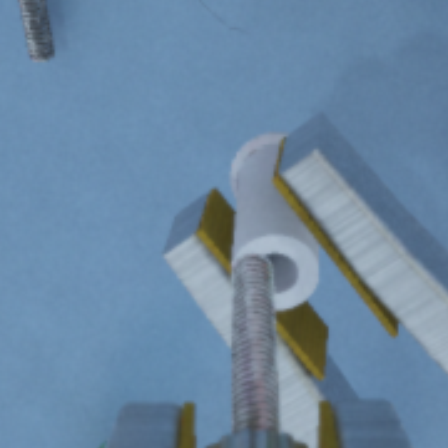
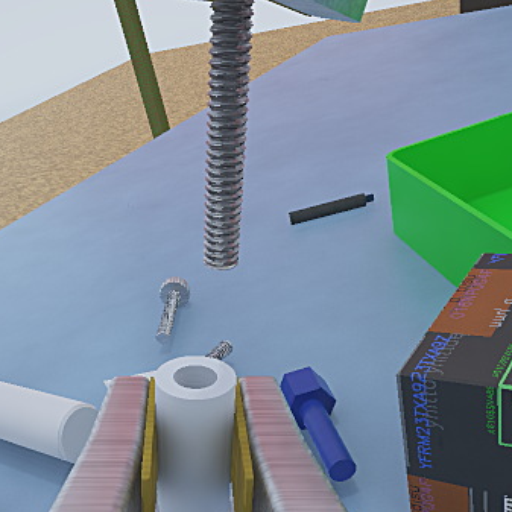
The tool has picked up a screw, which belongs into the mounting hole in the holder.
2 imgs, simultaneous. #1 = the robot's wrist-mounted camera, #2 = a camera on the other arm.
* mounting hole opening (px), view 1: x=275, y=273
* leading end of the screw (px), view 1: x=252, y=269
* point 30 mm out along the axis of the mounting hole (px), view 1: x=271, y=395
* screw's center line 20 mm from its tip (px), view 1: x=254, y=362
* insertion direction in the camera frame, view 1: [0.04, -0.69, 0.73]
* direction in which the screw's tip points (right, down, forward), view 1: [0.00, -0.72, 0.69]
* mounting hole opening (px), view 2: x=195, y=376
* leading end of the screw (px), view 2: x=220, y=263
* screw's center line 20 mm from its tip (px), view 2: x=226, y=137
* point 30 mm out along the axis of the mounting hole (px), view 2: x=197, y=195
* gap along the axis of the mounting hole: 15.6 mm
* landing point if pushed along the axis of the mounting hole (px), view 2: x=217, y=346
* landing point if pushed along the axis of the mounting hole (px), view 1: x=255, y=212

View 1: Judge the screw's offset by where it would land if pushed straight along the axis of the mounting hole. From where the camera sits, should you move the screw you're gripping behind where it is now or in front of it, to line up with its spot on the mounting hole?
Behind

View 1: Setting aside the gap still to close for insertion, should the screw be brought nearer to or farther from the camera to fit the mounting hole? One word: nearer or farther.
farther

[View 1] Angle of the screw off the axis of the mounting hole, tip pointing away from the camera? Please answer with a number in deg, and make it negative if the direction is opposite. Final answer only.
-2.6

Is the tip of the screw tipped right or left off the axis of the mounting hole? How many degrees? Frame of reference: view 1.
left, 2.6°

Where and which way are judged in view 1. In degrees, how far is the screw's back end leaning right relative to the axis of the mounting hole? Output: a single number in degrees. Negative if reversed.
2.6

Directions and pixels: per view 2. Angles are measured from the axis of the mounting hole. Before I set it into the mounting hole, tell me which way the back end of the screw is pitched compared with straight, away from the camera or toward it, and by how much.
Toward the camera by 3.6°
